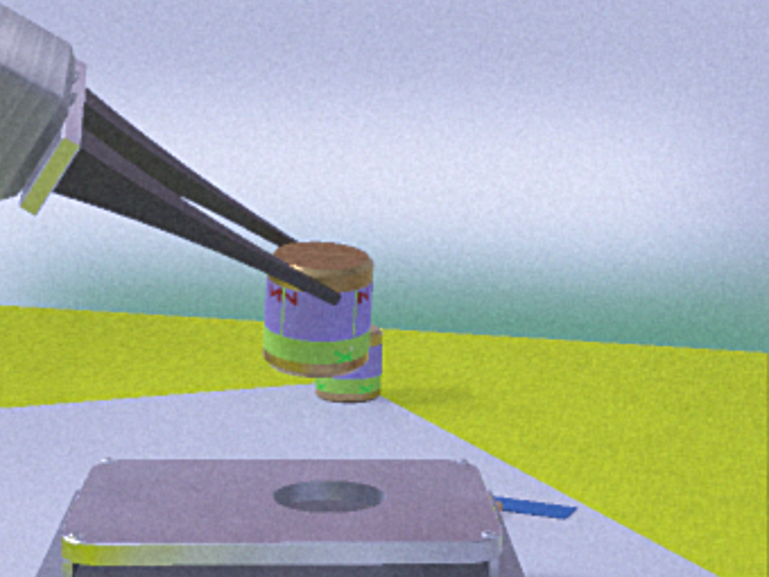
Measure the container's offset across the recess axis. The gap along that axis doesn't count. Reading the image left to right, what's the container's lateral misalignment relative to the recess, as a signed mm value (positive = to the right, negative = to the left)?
-6.0 mm

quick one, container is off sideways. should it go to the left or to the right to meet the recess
to the right

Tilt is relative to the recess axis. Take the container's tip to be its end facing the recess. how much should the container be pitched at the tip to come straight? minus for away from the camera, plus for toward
+9°
